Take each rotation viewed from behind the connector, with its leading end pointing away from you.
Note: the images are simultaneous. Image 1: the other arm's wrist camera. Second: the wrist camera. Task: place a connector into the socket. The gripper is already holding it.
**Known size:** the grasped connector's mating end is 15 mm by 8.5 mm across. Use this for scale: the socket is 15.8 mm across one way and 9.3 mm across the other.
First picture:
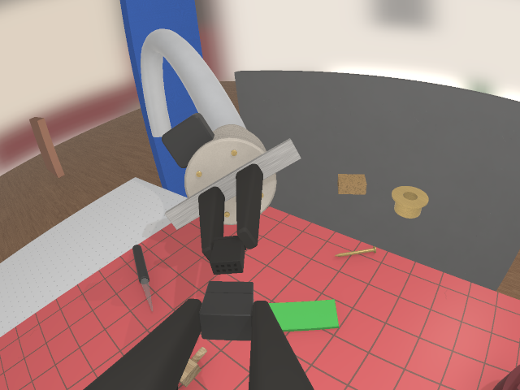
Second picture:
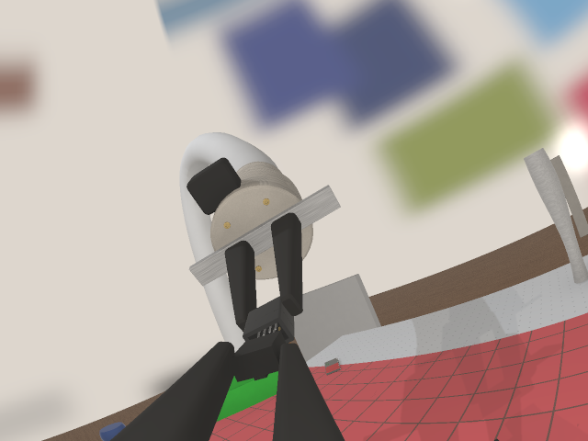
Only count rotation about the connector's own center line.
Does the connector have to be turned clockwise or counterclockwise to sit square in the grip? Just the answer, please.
clockwise
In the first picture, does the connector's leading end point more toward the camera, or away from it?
toward
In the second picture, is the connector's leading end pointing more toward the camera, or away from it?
away
